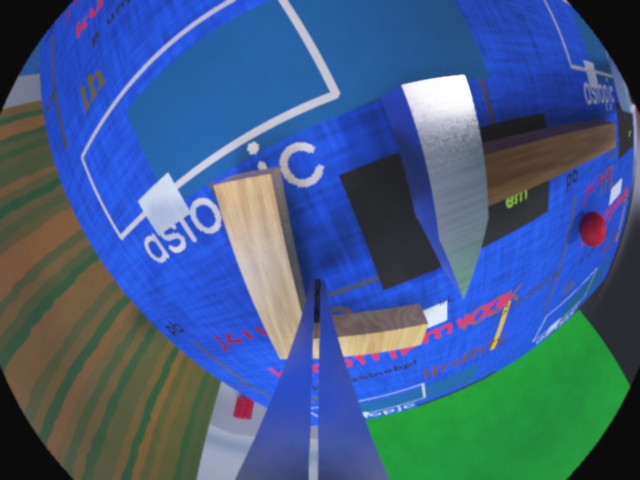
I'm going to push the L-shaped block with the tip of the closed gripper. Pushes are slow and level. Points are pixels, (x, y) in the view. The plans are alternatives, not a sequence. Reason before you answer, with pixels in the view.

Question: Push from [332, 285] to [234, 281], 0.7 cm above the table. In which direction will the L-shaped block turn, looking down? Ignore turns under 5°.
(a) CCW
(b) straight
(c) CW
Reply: Center of mass: [316, 308]
Looking along the push, its line passes 1.7 cm right of the center of mass.
Pushing on the right turns it counterclockwise.
Answer: a

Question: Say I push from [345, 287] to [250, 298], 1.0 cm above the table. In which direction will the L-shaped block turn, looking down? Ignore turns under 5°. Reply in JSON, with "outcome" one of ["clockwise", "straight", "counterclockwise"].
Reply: Center of mass: [316, 308]
Looking along the push, its line passes 1.4 cm right of the center of mass.
Pushing on the right turns it counterclockwise.
Answer: {"outcome": "counterclockwise"}

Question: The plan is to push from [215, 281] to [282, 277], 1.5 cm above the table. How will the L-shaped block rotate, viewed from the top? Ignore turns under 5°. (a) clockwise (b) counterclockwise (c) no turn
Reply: Center of mass: [316, 308]
Looking along the push, its line passes 3.0 cm left of the center of mass.
Pushing on the left turns it clockwise.
Answer: a
